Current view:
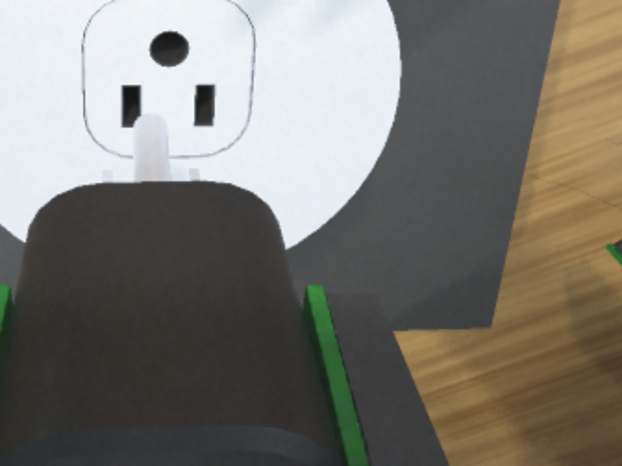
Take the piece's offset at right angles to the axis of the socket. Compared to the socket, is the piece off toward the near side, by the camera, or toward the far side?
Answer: Toward the far side, 2.4 mm.
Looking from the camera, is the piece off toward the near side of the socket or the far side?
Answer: Far side
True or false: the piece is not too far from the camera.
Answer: False
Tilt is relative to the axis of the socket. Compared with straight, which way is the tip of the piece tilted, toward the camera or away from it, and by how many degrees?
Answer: Toward the camera, 5°
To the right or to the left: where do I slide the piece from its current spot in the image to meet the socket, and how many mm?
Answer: To the right, 4.0 mm
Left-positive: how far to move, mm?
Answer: -4.0 mm
